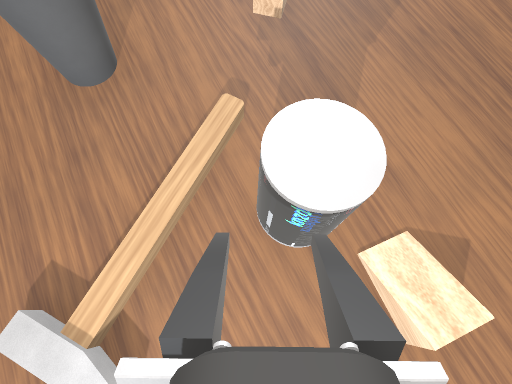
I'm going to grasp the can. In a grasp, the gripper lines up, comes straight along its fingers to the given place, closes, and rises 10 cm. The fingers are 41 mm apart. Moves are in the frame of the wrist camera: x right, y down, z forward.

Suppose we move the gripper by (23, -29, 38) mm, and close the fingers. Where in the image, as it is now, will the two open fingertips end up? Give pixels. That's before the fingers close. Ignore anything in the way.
(272, 181) and (338, 182)

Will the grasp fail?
Yes

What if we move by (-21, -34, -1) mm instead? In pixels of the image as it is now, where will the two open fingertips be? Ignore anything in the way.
(187, 168) and (270, 170)

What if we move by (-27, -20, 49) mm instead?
(195, 195) and (257, 197)

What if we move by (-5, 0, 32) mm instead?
(225, 229) and (293, 230)

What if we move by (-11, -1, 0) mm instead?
(207, 234) and (289, 236)
